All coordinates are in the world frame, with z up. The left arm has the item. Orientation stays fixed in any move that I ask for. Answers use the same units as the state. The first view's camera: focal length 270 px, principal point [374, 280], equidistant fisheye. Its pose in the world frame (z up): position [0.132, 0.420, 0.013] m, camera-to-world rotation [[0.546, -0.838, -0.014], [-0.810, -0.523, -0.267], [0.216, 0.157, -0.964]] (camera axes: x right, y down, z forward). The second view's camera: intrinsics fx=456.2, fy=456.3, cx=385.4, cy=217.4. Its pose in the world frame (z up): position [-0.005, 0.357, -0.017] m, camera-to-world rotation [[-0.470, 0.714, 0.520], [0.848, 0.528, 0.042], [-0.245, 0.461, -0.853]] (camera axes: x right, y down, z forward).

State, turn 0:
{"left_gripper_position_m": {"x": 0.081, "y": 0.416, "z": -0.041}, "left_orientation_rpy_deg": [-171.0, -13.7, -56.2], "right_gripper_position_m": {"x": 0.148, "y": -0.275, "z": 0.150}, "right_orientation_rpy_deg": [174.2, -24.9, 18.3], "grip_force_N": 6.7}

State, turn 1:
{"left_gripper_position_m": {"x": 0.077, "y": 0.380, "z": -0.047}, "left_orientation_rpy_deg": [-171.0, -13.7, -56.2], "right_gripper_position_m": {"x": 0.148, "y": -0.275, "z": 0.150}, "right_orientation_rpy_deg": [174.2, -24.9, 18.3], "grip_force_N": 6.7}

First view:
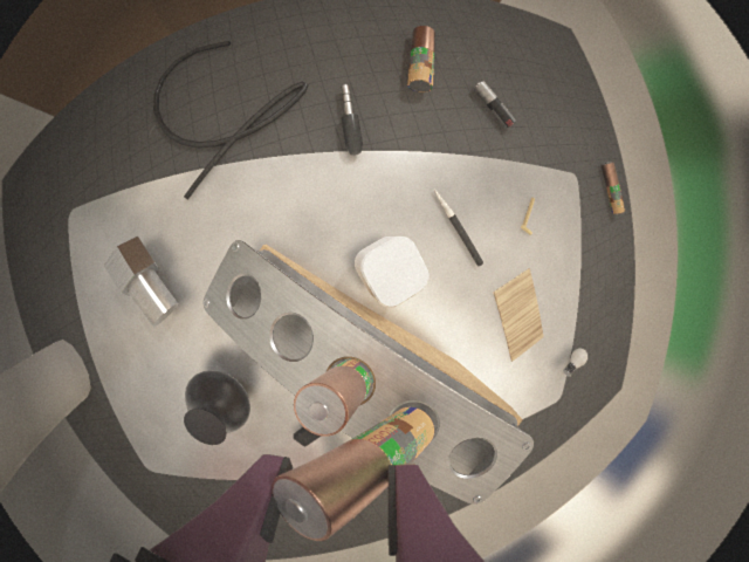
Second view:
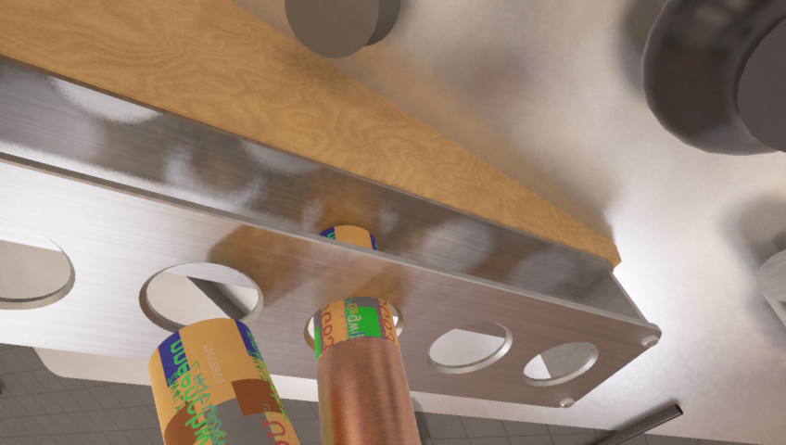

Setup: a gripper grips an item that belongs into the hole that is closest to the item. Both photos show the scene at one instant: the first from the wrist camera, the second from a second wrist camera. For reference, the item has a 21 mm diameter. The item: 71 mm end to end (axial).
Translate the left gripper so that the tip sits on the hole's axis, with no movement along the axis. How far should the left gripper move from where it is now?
{"x": -0.003, "y": -0.002, "z": 0.001}

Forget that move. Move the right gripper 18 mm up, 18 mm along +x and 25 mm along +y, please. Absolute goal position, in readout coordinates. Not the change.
{"x": 0.166, "y": -0.250, "z": 0.168}
